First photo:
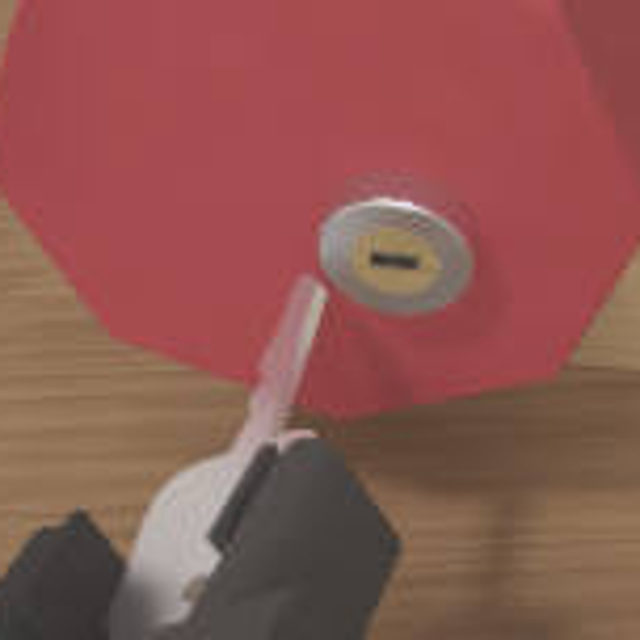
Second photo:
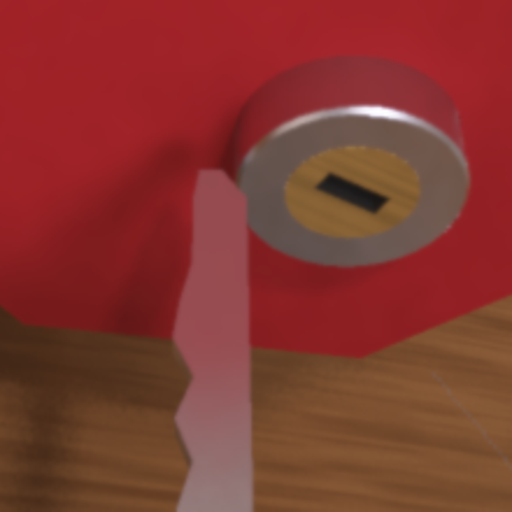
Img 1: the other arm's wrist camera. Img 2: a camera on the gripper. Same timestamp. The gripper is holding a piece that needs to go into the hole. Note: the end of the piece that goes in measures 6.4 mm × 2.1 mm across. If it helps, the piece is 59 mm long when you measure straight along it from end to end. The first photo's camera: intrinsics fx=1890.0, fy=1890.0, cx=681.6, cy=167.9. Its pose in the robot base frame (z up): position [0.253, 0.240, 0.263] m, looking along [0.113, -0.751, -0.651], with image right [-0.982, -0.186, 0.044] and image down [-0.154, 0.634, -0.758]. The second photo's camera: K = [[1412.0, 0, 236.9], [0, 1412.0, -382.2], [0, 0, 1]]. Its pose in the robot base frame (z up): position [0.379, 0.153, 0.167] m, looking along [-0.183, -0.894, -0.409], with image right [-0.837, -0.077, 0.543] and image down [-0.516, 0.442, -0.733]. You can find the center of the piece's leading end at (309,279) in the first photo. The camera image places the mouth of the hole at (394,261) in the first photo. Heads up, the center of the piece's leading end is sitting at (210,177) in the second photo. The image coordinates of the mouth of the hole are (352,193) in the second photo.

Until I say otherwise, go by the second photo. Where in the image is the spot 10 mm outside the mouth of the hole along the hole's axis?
(362,292)
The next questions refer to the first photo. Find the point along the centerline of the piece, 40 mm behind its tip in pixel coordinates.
(234,504)
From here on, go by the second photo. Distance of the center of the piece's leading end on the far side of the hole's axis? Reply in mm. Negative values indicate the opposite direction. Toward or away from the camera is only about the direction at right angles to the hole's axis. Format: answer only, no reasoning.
-3
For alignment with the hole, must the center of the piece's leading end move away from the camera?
Yes
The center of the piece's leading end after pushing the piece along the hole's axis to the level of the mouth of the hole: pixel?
(210,175)
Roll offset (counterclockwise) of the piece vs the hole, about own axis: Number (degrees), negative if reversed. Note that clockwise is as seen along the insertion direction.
+32.1
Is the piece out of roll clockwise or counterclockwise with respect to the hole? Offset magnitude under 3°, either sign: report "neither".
Counterclockwise
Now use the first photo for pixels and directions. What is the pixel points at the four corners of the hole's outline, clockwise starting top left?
(369,252), (418,256), (419,270), (370,265)
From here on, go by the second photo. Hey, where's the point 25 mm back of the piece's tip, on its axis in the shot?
(208,457)
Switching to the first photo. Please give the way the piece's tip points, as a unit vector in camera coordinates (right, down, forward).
[0.08, -0.65, 0.76]
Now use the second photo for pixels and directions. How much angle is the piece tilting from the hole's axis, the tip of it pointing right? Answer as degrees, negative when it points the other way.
0.0
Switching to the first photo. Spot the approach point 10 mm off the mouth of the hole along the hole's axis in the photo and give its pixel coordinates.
(379,312)
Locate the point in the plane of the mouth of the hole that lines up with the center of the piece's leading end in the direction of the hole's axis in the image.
(309,279)
